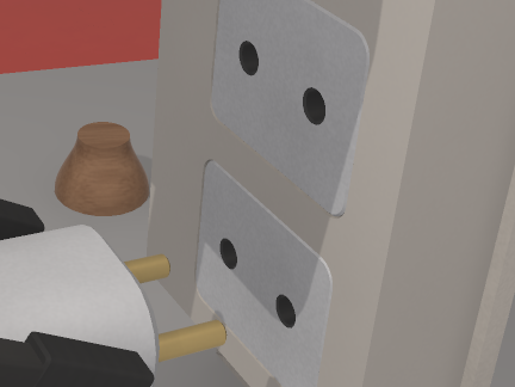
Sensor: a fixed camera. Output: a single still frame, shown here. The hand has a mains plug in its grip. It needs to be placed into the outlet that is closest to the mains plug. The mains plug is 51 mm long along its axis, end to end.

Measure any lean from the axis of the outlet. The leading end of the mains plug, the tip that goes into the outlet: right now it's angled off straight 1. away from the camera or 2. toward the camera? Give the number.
1
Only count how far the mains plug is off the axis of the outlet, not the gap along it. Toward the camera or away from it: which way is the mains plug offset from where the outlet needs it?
Toward
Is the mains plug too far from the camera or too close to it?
Too close to the camera, by 5.5 mm.
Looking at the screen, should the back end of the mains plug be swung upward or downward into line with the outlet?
downward
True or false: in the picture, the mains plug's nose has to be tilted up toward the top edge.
True
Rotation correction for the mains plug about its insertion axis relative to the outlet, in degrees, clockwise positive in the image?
-3.2
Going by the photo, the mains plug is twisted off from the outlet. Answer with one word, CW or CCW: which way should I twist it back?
CCW
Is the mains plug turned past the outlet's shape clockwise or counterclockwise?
clockwise
